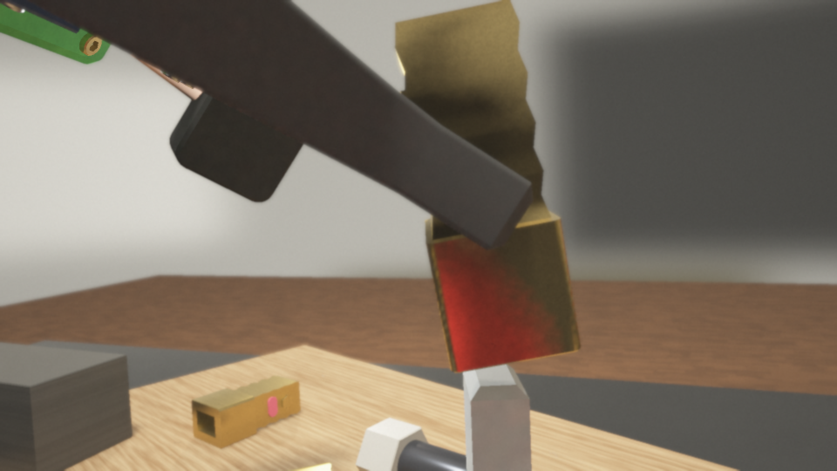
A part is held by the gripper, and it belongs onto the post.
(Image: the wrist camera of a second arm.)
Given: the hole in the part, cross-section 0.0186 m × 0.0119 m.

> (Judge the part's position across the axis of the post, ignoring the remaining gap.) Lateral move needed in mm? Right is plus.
-2.4 mm

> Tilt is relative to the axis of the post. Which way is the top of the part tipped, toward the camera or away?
toward

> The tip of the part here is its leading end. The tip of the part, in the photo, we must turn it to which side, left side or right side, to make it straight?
left

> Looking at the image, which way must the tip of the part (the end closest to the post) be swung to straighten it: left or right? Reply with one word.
left
